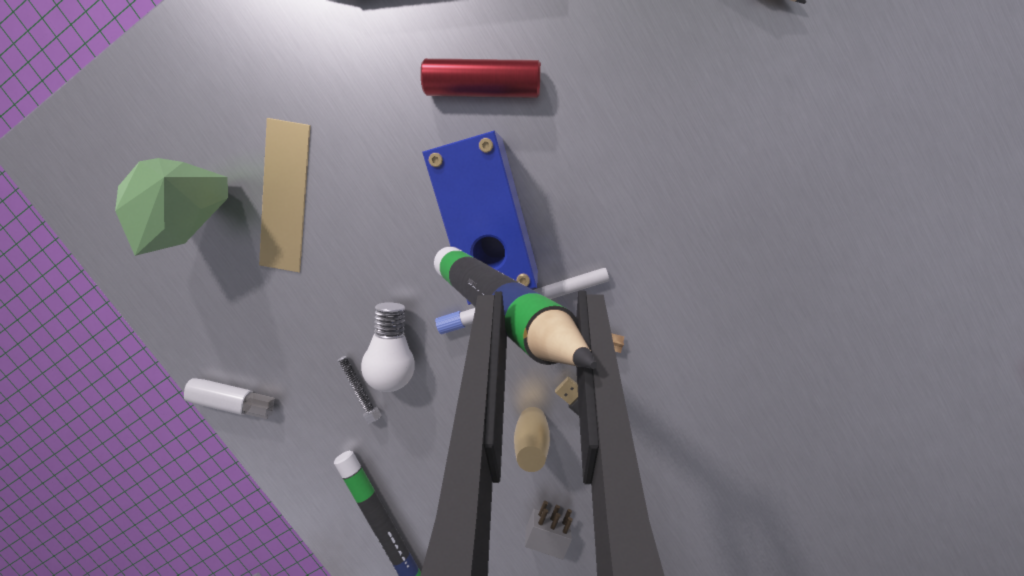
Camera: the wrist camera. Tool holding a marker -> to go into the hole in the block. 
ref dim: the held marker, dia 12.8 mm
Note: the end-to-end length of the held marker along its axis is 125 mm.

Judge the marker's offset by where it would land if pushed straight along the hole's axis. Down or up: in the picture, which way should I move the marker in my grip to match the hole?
down

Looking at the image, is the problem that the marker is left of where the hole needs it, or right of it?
It's left of it.

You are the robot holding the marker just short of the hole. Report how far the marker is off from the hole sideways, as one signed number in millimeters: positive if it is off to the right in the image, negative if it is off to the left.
-11.7 mm

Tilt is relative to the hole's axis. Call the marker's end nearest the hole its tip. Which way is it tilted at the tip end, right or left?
left

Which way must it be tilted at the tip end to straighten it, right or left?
right

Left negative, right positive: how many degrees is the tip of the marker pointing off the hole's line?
-22°
